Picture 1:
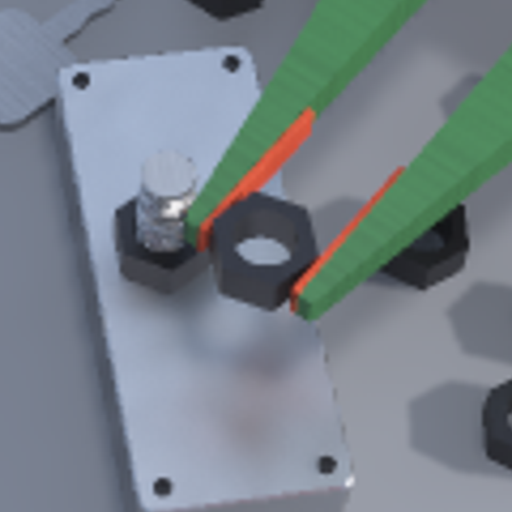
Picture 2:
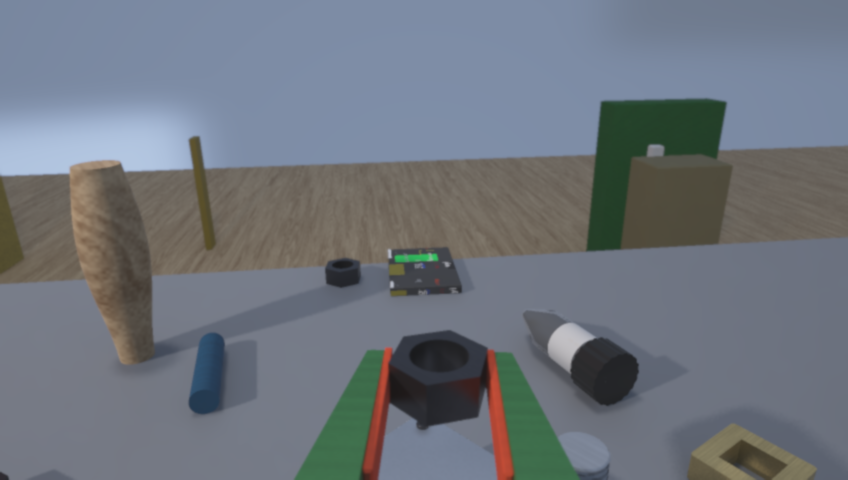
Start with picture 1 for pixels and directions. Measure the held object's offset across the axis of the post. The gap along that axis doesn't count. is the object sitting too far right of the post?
yes
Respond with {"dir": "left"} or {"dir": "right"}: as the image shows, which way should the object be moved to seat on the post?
{"dir": "left"}
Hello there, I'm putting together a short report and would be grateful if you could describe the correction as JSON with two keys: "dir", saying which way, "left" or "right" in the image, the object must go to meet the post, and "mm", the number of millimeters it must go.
{"dir": "left", "mm": 20.8}
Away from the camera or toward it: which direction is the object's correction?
Away from the camera.
